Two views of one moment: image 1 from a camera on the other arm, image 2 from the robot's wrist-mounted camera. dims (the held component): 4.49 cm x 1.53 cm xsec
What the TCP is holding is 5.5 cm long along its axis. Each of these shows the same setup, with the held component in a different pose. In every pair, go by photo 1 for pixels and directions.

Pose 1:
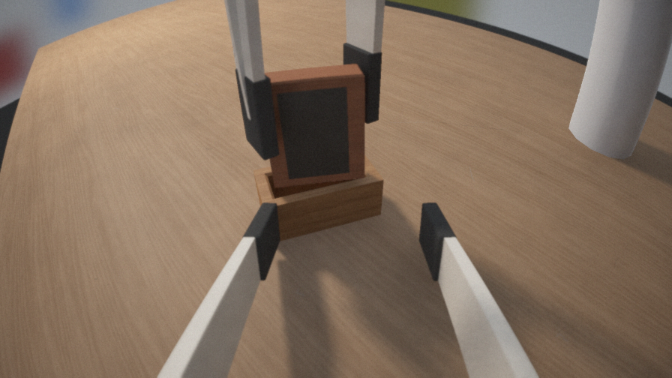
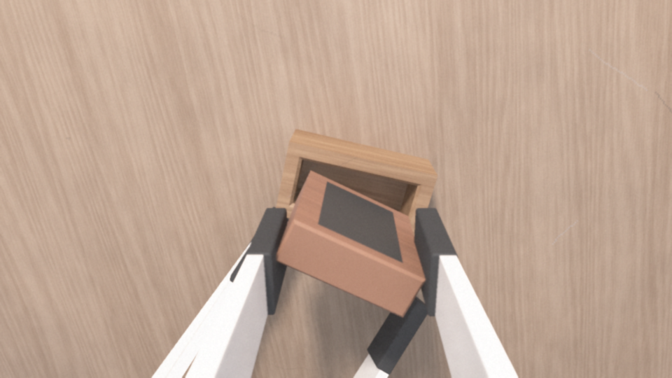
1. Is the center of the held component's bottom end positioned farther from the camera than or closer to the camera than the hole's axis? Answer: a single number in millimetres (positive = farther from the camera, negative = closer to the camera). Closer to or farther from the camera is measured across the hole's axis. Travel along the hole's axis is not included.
-4.5

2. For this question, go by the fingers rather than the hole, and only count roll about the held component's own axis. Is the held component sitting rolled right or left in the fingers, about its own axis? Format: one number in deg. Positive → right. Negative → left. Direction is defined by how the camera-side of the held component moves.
-26.1

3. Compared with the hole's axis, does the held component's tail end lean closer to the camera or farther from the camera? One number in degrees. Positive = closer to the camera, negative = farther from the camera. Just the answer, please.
-0.6

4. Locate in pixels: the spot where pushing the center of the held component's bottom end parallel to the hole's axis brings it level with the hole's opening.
(319, 179)

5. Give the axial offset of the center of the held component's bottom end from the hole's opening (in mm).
3.1

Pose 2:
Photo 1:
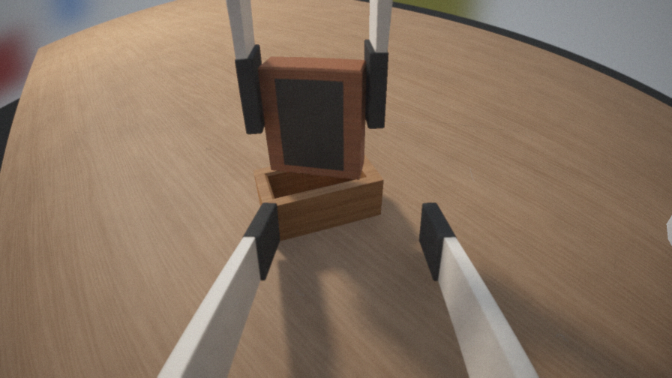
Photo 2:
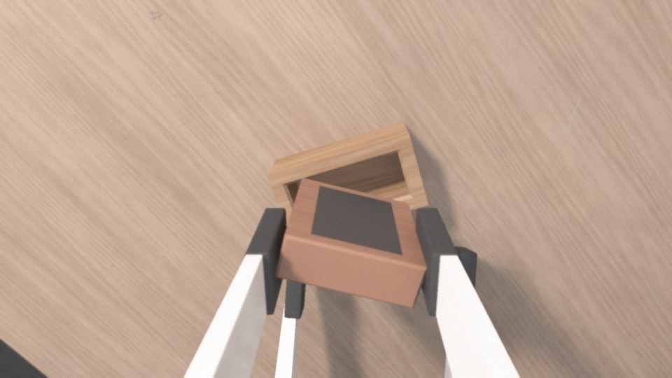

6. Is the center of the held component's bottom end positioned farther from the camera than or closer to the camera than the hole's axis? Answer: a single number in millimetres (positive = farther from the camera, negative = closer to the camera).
-4.0

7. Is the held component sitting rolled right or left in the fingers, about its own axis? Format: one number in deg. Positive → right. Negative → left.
-14.4

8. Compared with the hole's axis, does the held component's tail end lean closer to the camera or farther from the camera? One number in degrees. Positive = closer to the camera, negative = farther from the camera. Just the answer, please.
0.0

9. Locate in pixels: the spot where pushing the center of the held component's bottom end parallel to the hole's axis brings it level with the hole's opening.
(318, 179)

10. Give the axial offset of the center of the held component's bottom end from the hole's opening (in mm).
7.8

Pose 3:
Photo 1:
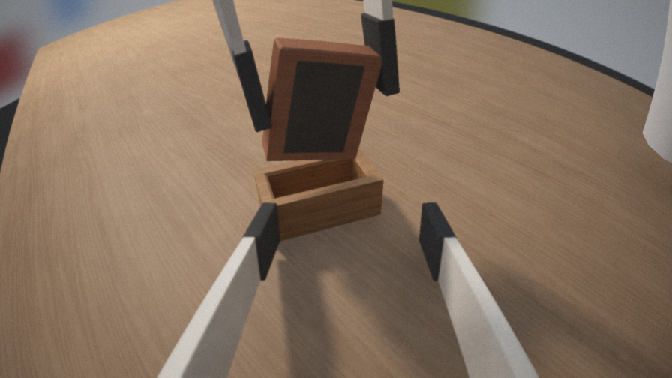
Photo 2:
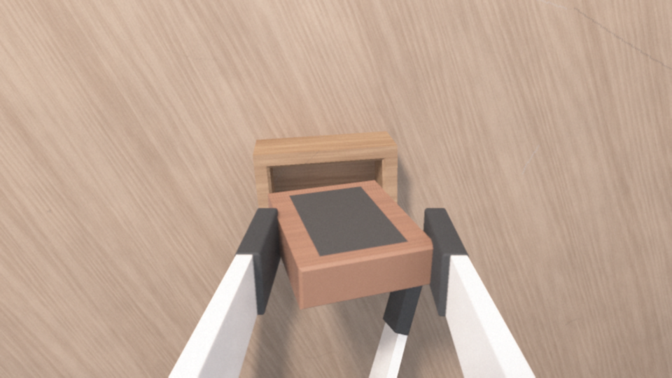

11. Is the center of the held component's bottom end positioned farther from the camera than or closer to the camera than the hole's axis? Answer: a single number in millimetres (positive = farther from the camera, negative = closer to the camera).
-1.8

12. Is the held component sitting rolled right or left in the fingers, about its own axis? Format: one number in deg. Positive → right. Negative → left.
-0.9

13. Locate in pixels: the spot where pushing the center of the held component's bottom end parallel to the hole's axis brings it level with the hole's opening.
(310, 177)

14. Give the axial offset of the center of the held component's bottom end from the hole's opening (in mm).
15.6

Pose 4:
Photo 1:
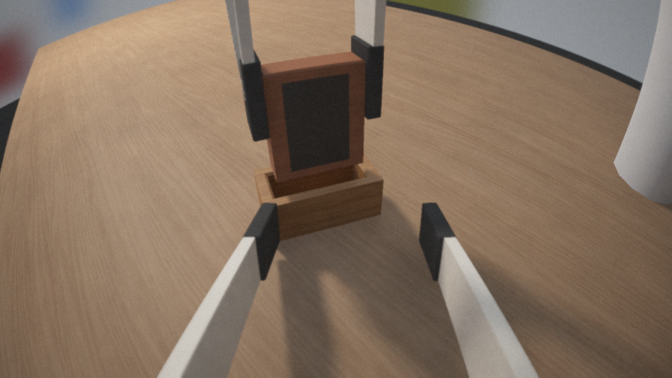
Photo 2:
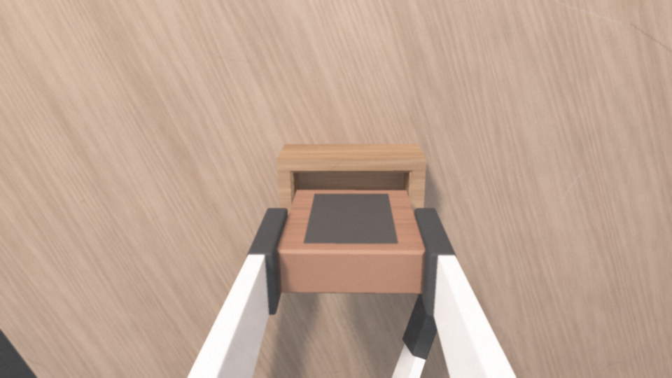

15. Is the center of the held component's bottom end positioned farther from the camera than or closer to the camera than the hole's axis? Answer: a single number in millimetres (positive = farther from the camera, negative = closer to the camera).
-2.0

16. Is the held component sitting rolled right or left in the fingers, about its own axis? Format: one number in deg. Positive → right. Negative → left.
0.0

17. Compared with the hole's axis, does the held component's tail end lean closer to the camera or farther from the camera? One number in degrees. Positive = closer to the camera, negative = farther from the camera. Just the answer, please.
-0.1

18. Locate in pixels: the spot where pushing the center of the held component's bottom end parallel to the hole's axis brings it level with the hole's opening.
(317, 177)

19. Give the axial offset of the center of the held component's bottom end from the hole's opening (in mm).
7.5

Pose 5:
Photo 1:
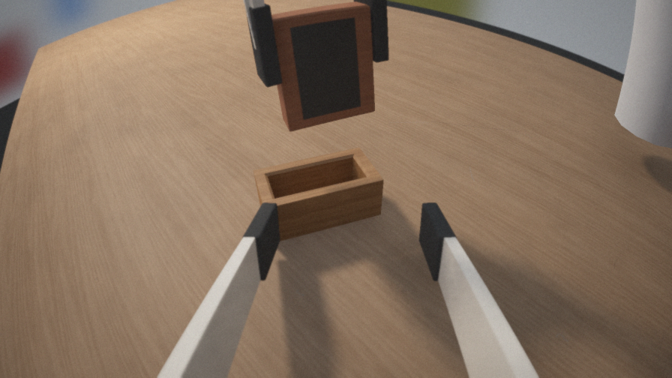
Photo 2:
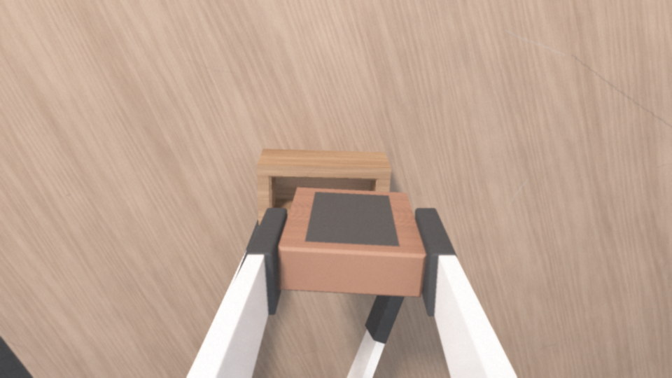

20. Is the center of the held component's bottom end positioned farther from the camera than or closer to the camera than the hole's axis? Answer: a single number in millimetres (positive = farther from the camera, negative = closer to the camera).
12.1

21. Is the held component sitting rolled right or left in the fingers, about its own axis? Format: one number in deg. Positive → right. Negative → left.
-3.1

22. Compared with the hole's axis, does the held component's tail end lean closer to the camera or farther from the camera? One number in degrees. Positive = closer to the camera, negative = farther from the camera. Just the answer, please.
-1.4

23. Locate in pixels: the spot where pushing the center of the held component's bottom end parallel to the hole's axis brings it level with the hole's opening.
(330, 161)

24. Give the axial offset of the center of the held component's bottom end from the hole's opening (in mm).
28.1
